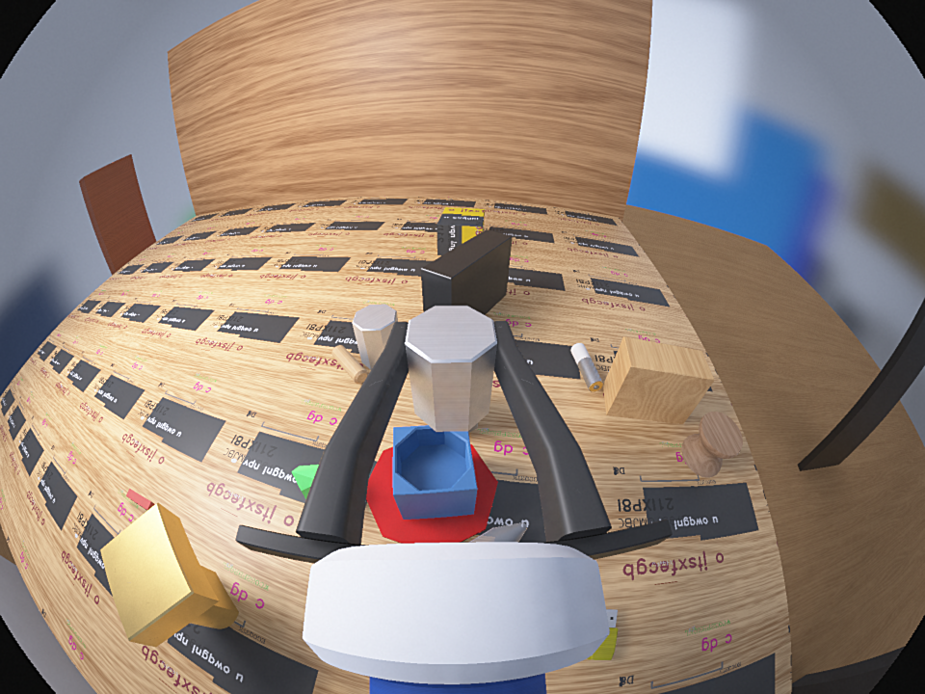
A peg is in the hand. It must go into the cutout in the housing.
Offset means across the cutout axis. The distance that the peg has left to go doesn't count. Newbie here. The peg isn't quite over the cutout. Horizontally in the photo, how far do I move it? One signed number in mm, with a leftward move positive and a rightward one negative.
+12.1 mm
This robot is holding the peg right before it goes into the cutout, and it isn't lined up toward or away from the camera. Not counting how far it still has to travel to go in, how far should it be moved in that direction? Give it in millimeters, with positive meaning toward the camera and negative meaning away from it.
+11.6 mm
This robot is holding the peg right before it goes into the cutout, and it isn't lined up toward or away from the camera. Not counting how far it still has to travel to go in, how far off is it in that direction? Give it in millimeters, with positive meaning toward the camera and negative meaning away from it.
-11.6 mm
